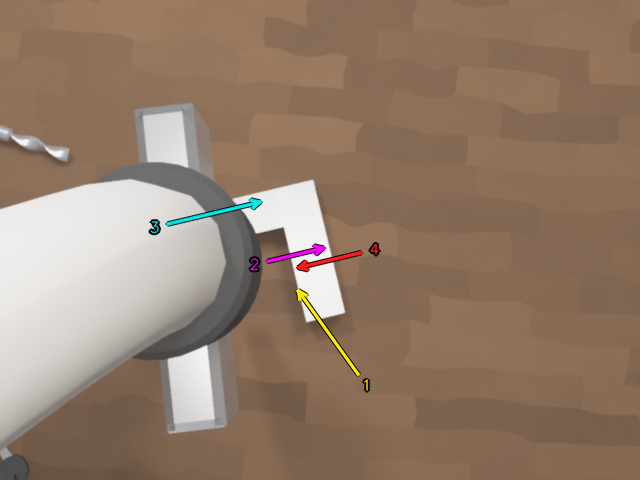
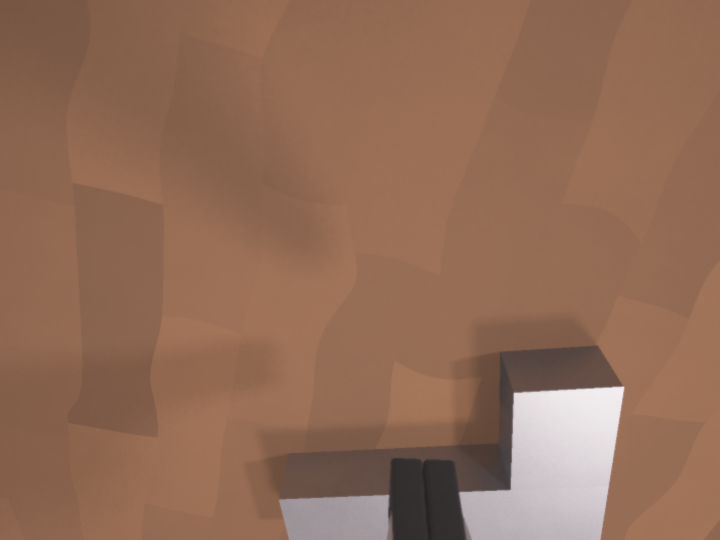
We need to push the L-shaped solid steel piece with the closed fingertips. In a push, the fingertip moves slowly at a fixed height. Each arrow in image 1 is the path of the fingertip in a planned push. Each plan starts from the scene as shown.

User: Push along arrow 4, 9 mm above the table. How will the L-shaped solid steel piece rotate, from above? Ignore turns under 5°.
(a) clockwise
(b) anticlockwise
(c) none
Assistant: a

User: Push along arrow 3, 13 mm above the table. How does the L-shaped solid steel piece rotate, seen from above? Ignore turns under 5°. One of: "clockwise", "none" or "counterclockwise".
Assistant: clockwise

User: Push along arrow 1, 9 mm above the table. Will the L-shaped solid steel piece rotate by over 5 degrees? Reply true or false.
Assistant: true
